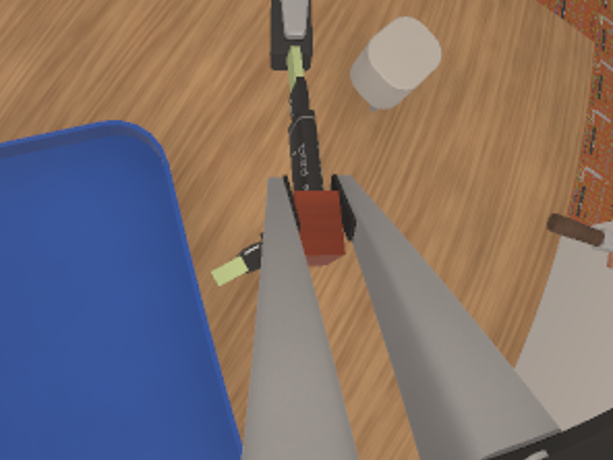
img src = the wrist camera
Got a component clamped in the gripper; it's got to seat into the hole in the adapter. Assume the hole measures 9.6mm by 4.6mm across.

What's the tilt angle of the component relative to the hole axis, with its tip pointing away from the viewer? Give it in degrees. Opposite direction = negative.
10
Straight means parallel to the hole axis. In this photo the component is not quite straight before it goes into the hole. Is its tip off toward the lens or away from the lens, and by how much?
Away from the lens, 10°
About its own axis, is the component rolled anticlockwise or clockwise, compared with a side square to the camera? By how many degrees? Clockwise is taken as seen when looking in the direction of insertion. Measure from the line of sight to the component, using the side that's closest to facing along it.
Unclear from this view: probably between 51° clockwise and 5° clockwise. I'd look again from closer, or from another side.
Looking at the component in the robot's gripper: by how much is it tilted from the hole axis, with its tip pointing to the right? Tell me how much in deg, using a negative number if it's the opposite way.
-6
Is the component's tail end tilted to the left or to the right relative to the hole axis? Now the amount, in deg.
6° right
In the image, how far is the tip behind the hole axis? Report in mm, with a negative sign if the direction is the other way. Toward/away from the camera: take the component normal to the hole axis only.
-12.5
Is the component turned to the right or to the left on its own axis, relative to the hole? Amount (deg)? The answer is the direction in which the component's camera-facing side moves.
Unclear from this view: somewhere between 15° left and 31° right. I'd look again from closer, or from another side.
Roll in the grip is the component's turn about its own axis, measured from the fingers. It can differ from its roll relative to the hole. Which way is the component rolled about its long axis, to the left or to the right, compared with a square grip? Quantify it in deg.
Can't tell exactly from this view: somewhere between 8° left and 38° right. I'd look again from closer, or from another side.
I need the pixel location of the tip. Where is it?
[293, 52]
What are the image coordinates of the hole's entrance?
[290, 62]
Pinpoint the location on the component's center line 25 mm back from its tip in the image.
[299, 107]
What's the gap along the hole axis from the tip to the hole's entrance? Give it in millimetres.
1.0 mm
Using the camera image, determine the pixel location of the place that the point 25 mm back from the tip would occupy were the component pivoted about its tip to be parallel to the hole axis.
[292, 112]
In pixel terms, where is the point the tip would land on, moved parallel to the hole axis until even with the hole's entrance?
[293, 49]
